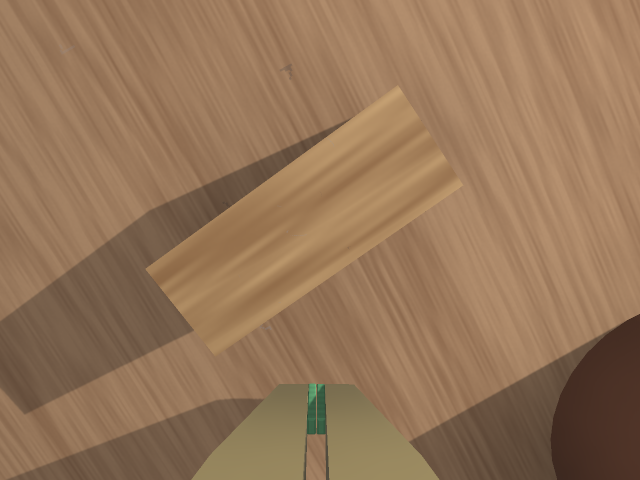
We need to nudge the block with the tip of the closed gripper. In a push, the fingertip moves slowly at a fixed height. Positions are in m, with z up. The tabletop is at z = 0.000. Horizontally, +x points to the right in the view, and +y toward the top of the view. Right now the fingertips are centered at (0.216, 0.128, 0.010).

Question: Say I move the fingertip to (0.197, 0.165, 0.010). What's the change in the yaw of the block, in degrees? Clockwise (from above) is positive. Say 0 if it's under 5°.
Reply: 30

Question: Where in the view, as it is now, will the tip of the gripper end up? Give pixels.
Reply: (243, 257)

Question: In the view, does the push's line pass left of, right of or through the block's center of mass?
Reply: Left of it

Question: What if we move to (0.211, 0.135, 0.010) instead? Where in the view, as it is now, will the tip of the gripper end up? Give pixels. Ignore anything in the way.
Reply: (298, 366)

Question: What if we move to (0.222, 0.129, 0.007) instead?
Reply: (337, 382)
